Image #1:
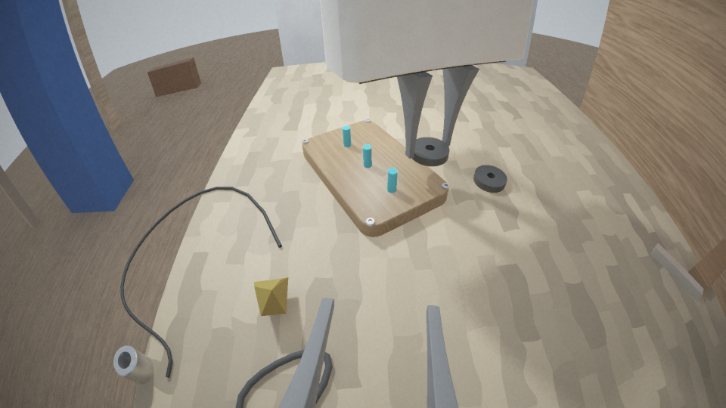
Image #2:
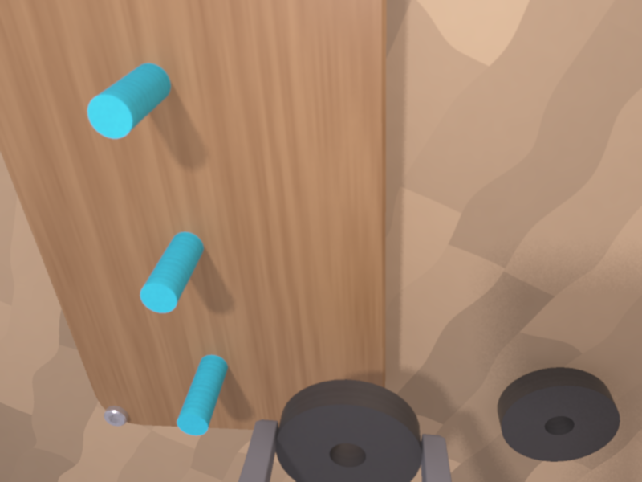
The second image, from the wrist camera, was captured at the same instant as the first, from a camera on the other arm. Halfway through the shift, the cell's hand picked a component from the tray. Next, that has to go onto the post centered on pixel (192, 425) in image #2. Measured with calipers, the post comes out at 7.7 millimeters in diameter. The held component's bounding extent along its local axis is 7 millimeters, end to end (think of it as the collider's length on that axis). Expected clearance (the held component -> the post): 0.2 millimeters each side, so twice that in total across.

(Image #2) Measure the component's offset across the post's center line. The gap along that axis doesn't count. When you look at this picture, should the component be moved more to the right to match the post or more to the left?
left
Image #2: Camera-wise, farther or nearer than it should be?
Nearer
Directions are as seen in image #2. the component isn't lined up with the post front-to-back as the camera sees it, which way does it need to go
back, away from the camera
